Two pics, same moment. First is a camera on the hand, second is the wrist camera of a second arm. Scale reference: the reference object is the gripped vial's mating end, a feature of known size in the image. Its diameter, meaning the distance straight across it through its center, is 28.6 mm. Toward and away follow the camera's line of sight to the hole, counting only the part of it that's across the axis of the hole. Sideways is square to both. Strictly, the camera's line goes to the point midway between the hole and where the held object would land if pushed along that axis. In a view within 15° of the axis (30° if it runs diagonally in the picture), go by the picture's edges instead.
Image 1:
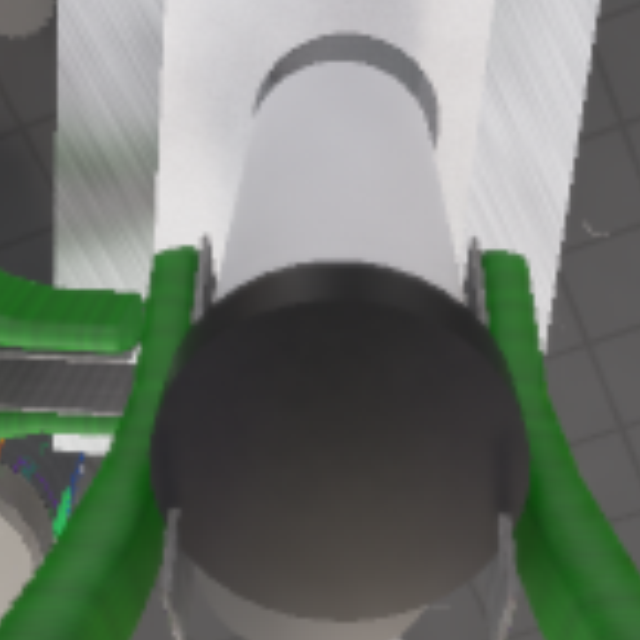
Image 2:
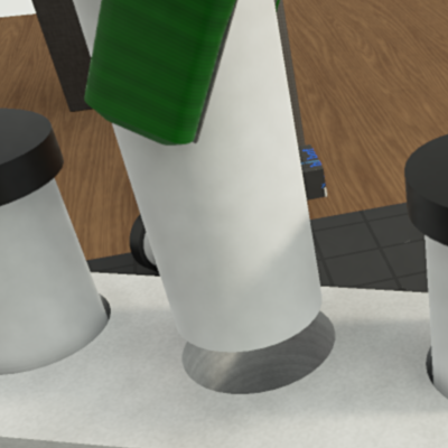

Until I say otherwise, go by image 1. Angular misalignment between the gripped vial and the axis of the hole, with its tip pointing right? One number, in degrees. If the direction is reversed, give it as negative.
0
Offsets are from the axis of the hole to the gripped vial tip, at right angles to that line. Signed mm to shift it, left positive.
-1.0 mm
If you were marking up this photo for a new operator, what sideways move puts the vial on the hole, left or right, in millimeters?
Right, 1.0 mm
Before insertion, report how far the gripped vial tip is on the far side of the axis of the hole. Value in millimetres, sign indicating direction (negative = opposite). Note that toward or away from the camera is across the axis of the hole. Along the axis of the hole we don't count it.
0.2
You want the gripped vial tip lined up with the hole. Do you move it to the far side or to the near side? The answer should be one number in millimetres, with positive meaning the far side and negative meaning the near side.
-0.2
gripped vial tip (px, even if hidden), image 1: [339, 144]
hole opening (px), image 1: [346, 122]
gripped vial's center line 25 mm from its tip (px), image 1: [339, 214]
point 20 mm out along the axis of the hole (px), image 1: [346, 170]
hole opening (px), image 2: [260, 343]
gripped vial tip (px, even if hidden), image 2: [250, 310]
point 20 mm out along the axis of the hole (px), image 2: [241, 262]
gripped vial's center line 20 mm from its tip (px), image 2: [230, 223]
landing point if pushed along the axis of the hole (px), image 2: [259, 346]
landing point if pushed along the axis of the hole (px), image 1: [339, 123]
